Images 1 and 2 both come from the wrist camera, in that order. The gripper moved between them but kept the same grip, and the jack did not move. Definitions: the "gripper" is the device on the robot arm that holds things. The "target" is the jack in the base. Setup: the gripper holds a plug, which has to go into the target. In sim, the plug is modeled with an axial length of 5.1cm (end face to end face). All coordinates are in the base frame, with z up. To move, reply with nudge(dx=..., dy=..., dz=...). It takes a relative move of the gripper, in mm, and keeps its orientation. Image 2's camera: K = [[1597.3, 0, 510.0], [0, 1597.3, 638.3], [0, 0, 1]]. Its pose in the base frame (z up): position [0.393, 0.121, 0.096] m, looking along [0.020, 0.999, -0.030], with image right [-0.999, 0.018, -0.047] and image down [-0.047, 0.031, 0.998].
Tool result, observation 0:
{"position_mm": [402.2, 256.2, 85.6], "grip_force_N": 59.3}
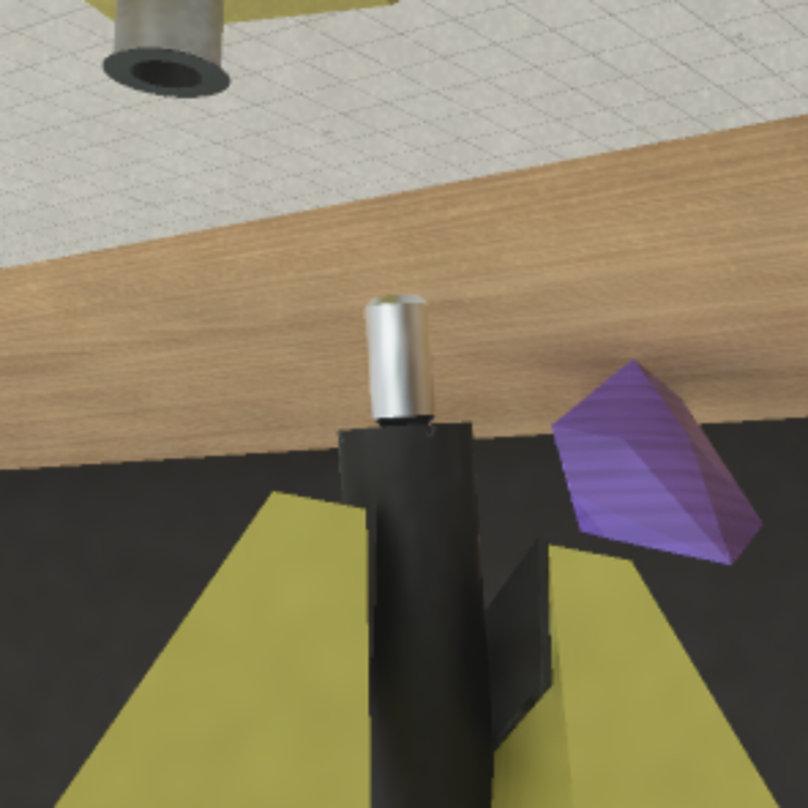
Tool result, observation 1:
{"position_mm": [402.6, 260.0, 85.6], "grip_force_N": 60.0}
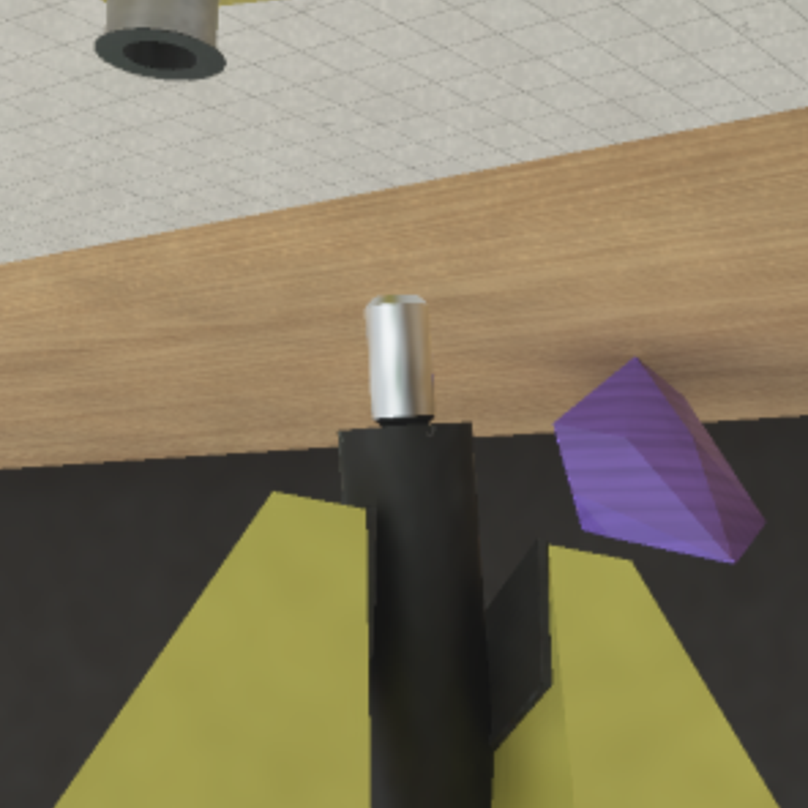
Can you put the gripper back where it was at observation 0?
nudge(dx=-0.4, dy=-3.8, dz=0.0)

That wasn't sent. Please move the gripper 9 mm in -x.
nudge(dx=-9.0, dy=0.0, dz=0.0)

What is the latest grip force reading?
60.0 N
